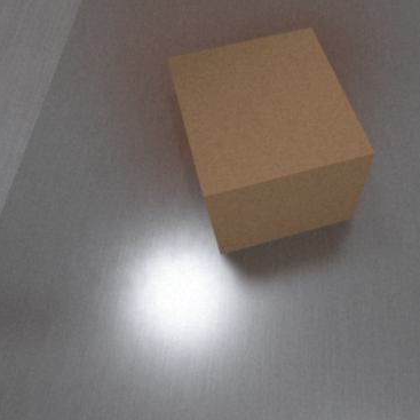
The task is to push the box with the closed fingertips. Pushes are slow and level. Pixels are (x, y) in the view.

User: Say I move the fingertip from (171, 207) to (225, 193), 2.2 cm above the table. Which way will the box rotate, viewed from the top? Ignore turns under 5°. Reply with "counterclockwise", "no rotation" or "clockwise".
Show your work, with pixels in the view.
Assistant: In the view, it goes mostly right.
The center of mass is at (265, 142). Projected to the push's height, it's at (265, 157).
The push's line passes below the center of mass.
Pushing right, below the center of mass, turns it counterclockwise.
Answer: counterclockwise
